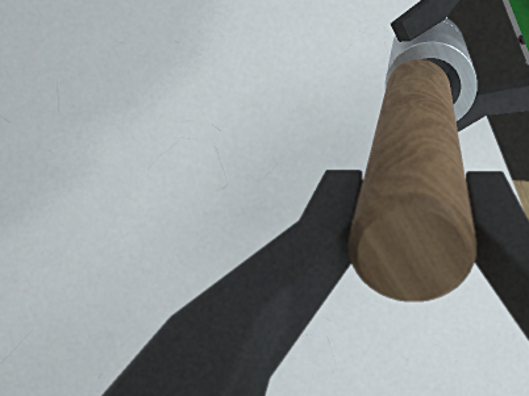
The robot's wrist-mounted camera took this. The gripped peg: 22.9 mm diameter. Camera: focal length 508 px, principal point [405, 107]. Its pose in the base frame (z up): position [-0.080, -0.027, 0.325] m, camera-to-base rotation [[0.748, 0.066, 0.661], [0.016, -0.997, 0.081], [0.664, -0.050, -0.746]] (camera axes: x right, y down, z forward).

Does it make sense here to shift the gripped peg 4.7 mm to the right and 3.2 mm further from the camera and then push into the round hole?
No. Tilt the gripped peg's tail end 2 degrees further from the camera, pivoting on its tip. Then make that move, and slide it straight in.
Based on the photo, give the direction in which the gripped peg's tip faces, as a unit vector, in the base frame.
[0.63, 0.40, -0.66]
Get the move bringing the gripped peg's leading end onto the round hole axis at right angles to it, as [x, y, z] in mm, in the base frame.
[4.4, -2.7, 2.3]
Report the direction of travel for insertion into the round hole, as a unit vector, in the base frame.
[0.61, 0.44, -0.66]
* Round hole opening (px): [430, 86]
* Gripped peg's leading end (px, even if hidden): [418, 88]
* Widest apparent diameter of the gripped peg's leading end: 53 px
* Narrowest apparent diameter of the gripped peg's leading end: 50 px
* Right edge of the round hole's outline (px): [461, 85]
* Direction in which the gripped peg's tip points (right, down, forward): [0.04, -0.33, 0.94]
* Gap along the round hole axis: 11.2 mm
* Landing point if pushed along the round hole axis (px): [418, 79]
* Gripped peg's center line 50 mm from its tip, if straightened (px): [418, 149]
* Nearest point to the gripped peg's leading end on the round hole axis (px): [431, 96]
